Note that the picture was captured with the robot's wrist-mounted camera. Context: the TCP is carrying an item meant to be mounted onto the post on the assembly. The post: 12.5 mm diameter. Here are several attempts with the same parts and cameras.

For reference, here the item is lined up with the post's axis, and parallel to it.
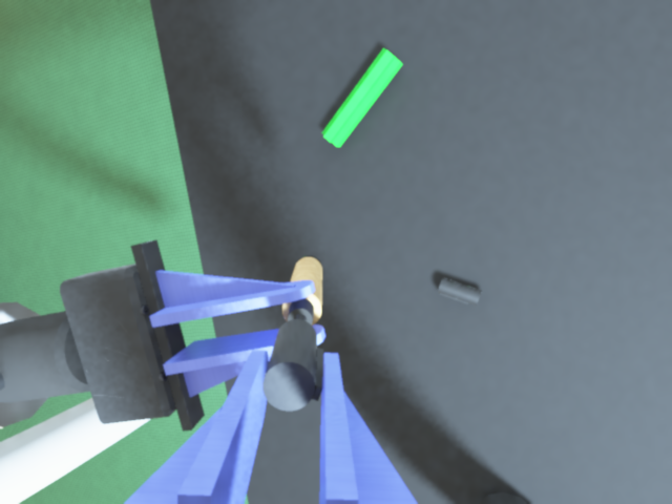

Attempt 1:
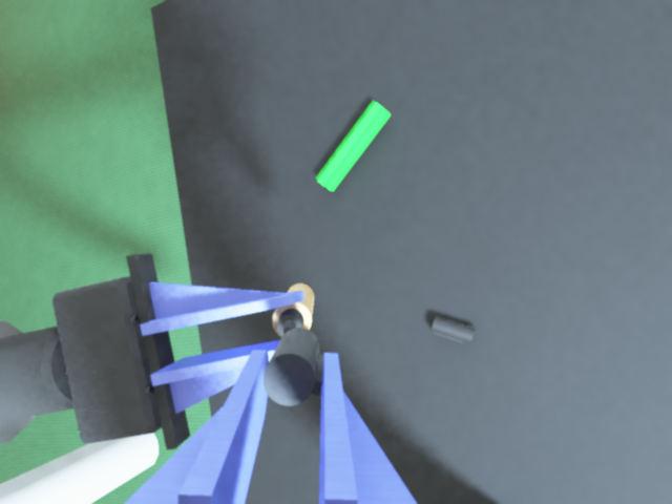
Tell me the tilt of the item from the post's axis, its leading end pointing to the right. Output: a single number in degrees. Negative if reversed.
2
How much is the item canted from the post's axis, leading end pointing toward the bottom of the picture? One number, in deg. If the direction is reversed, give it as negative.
0
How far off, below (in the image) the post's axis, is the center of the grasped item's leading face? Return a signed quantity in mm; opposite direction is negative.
3.8
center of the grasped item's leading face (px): [299, 347]
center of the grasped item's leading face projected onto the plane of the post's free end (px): [300, 340]

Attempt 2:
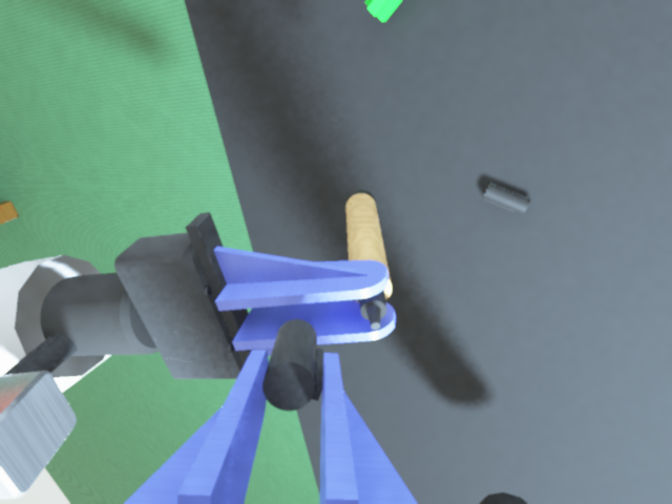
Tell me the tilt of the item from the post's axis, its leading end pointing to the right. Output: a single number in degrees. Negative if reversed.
-2
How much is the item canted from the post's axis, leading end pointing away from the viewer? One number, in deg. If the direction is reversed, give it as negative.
21
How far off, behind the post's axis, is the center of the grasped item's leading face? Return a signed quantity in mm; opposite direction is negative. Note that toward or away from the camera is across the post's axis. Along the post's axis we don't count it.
1.2
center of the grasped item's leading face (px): [297, 338]
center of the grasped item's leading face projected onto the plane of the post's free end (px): [298, 328]
